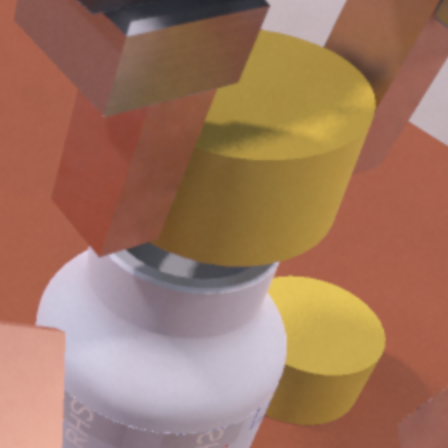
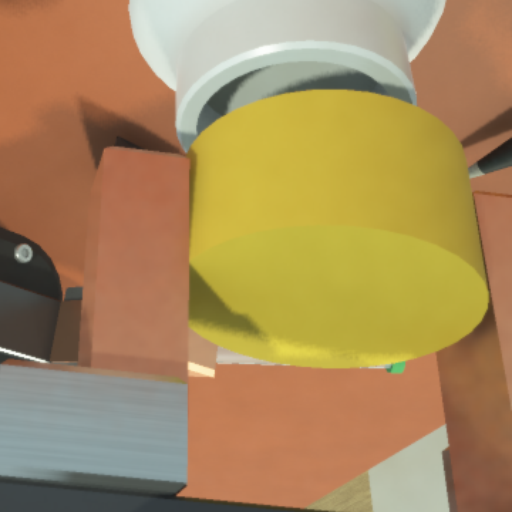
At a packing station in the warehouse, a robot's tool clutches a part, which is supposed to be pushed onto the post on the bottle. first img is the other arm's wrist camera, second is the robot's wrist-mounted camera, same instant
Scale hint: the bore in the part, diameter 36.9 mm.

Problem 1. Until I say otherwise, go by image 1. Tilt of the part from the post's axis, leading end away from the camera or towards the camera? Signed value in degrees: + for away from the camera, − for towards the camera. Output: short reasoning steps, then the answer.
Leading end at [220, 193]
20 mm back along its center line: [244, 95]
If it were straight, that would be at [250, 93]
The difference has a component of 2.8 px towards the camera
At about 2.98 px/mm, that's 2.8 / 2.98 = 0.9 mm
Its rear end leans asin(0.9 / 20) = 3° that way, so its leading end points away from the camera
Final answer: 3
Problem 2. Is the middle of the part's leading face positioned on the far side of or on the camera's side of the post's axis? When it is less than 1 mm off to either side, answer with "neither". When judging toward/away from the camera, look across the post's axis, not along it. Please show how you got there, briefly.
Image 1: leading end at [220, 193], post at [187, 228]
Image 2: leading end at [317, 179], post at [292, 127]
Let g be the gap along the axis, d the offset away from image 1's camera, and s the offset to the right in image 1
s ≈ 3.9 mm
In image 1 it looks 7.3 mm out along the axis: 0.81 g + 0.59 d - 0.01 s = 7.3
In image 2 it looks 2.8 mm across the axis (right is positive): 0.95 d + 0.31 s = 2.8
Solving: g = 7.8 mm, d = 1.7 mm
Final answer: Far side
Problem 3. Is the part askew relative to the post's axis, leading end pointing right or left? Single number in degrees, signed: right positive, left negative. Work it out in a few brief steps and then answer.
Leading end at [220, 193]
20 mm back along its center line: [244, 95]
If it were straight, that would be at [250, 93]
The difference has a component of 5.3 px left
At about 6.2 px/mm, that's 5.3 / 6.2 = 0.9 mm
Its rear end leans asin(0.9 / 20) = 3° that way, so its leading end points right
Final answer: 3
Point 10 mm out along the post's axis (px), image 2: [297, 180]
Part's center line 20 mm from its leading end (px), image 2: [320, 297]
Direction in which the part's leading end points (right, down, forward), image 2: [0.16, -0.81, 0.56]
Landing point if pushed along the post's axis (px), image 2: [312, 138]
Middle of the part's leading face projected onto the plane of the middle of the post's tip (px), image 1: [210, 227]
